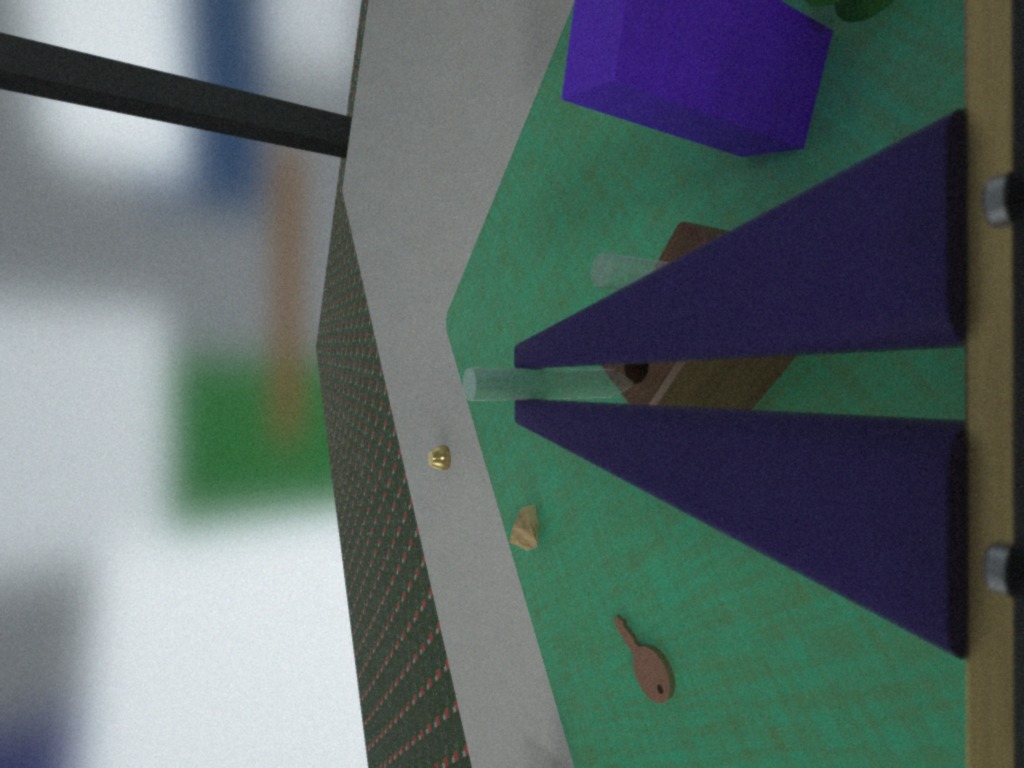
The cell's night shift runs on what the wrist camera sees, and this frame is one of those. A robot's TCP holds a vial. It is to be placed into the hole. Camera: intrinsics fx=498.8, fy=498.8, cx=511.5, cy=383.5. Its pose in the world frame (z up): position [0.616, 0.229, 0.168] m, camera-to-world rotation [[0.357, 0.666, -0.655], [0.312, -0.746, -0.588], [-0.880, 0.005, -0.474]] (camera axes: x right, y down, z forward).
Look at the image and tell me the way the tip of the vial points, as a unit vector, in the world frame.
[0.00, 0.00, -1.00]

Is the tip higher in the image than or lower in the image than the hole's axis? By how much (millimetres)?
6 mm lower

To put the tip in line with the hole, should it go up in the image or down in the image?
Up

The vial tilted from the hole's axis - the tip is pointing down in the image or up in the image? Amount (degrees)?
0°

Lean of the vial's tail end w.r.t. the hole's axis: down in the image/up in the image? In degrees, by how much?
0°

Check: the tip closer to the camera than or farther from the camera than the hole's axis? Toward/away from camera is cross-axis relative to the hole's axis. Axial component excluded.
Closer

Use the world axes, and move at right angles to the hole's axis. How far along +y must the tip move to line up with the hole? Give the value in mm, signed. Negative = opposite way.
3

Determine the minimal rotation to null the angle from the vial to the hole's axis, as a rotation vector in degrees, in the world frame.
[0, 0, 0]

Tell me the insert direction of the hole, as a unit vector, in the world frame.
[0.00, 0.00, -1.00]

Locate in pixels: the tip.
(630, 383)

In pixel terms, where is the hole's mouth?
(635, 365)

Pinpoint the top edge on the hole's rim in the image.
(636, 348)

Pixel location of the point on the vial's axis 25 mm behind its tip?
(567, 383)

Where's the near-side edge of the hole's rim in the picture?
(648, 365)

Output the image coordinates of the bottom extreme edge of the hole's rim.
(635, 383)

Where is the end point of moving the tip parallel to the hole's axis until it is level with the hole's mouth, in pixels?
(639, 383)
